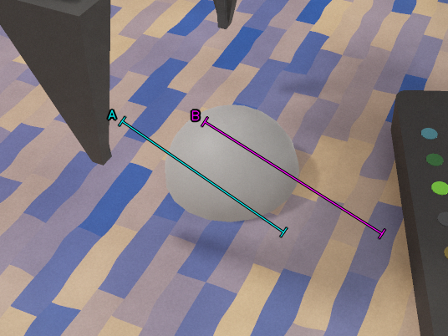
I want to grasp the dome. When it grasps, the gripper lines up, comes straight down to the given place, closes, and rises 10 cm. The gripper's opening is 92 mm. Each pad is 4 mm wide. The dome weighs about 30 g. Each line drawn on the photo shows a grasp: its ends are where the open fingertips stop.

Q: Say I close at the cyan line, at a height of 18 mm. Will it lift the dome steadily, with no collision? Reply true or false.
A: false
